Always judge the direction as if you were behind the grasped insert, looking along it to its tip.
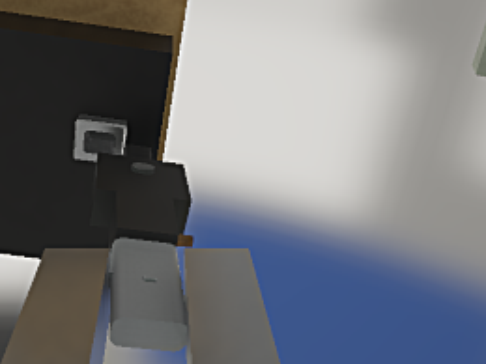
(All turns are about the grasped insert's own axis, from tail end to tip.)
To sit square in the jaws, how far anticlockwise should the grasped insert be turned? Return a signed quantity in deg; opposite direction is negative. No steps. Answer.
11
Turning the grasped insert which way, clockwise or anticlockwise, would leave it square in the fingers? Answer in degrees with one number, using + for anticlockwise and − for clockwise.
11
